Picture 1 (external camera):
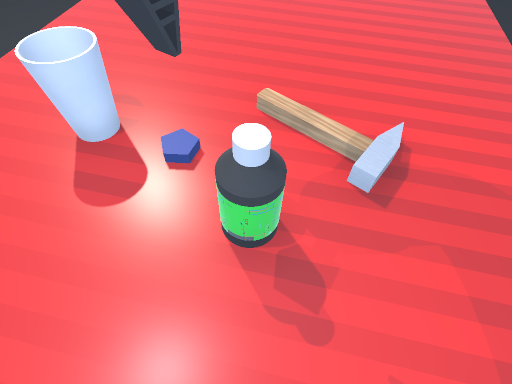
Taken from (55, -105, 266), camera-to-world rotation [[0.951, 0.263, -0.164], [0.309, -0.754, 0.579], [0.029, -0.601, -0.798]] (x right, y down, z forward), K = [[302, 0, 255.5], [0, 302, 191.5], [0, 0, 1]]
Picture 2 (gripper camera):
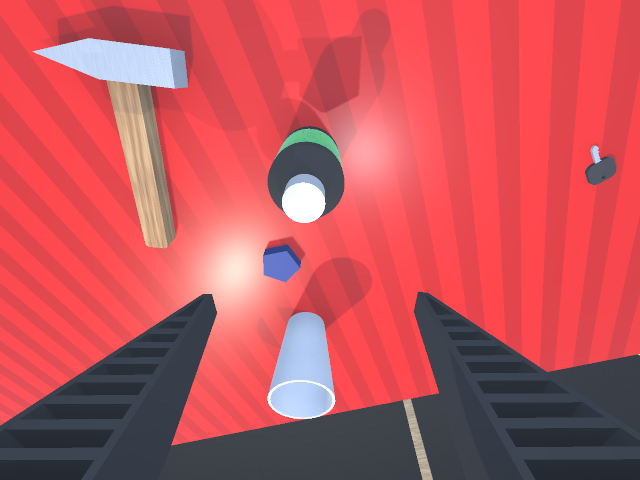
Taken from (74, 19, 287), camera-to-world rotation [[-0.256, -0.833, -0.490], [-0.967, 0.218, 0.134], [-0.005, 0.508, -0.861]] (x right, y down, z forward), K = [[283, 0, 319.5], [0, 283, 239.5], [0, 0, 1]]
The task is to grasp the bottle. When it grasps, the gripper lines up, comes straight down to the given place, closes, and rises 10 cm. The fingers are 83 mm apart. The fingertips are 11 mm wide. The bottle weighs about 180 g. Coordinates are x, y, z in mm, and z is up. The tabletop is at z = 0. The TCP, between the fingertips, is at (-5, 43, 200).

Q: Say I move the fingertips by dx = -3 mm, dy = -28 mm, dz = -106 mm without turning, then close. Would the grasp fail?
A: Yes

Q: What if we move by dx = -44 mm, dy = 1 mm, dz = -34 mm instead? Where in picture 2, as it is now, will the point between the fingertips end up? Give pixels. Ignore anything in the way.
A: (333, 317)

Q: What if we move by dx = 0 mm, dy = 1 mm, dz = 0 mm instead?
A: (312, 303)

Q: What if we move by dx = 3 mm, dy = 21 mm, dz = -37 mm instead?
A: (276, 257)

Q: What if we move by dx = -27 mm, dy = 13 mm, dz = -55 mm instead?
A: (307, 277)
